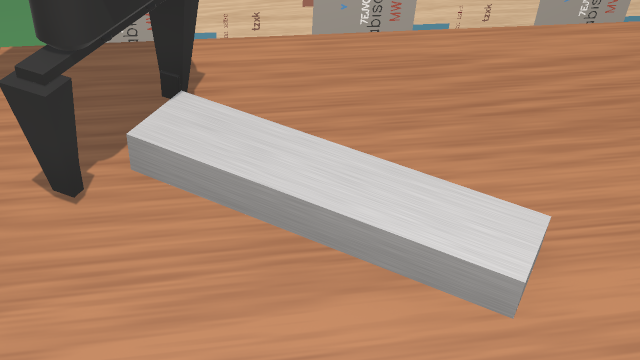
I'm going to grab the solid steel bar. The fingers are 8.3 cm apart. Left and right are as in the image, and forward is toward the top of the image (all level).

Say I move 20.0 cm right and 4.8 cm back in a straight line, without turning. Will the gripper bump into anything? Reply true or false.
true
